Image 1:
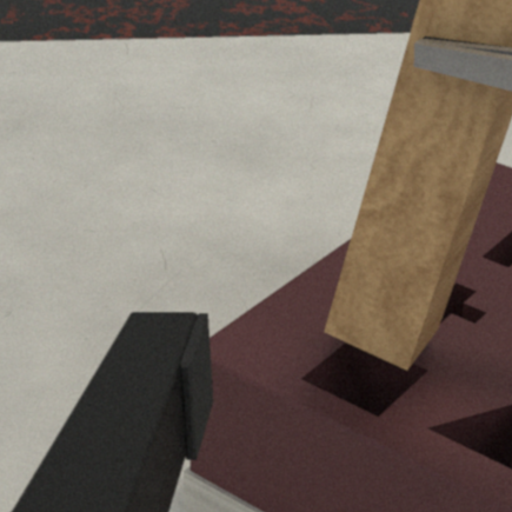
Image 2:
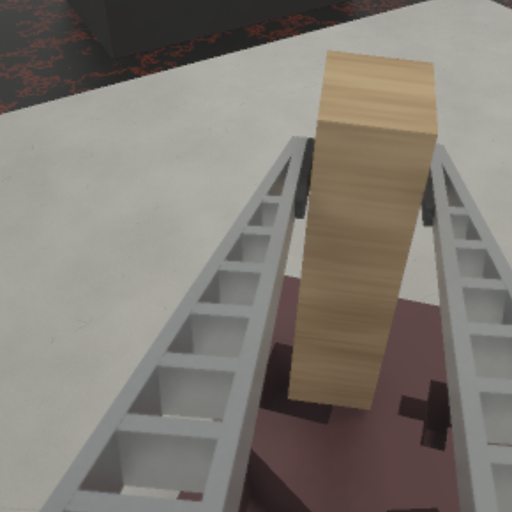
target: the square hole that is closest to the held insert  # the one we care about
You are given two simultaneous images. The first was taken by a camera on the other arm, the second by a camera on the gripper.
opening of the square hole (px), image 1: (365, 374)
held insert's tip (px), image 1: (382, 330)
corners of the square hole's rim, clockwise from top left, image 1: (300, 379), (353, 335), (428, 370), (378, 417)
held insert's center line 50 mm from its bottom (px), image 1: (441, 145)
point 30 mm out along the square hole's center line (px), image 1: (374, 268)
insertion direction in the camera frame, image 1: [-0.08, 0.83, 0.55]
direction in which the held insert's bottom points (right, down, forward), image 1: [-0.26, 0.83, 0.50]
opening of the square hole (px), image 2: (299, 381)
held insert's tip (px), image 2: (332, 365)
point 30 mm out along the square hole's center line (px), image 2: (297, 301)
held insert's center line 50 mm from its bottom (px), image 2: (352, 247)
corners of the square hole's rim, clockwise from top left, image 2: (275, 342), (347, 358), (327, 425), (249, 405)
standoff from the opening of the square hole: 7.1 mm
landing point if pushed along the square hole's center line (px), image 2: (332, 383)
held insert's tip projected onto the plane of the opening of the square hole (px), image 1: (380, 354)

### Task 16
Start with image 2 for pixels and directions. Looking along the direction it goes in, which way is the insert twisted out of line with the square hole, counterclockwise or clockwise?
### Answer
It's twisted 11° counterclockwise out of line.

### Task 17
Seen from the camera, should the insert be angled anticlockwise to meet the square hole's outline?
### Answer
No

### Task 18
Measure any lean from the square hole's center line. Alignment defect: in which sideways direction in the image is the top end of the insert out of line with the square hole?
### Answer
Right

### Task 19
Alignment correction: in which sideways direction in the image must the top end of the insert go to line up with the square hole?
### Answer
Left

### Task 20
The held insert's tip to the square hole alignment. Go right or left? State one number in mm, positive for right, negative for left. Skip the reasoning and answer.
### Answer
-8.9

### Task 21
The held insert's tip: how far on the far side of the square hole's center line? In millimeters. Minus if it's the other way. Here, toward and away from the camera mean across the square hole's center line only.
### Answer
-1.0

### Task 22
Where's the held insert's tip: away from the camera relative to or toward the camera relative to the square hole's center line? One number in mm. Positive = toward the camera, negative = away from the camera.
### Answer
1.0

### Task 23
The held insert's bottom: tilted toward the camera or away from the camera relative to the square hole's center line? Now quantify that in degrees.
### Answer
away, 9°

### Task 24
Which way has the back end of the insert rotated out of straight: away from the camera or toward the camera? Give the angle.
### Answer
Toward the camera, 9°
